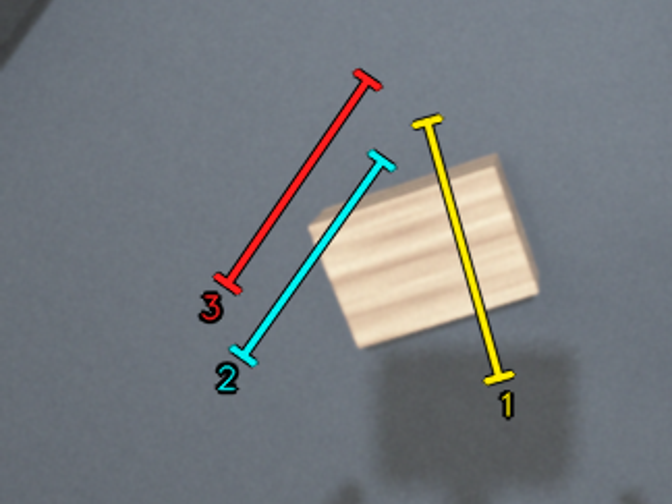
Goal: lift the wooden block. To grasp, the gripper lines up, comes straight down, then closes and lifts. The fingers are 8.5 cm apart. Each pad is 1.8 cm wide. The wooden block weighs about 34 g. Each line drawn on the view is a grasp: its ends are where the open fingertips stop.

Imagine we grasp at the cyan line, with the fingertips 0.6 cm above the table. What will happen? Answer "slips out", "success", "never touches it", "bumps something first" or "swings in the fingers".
slips out
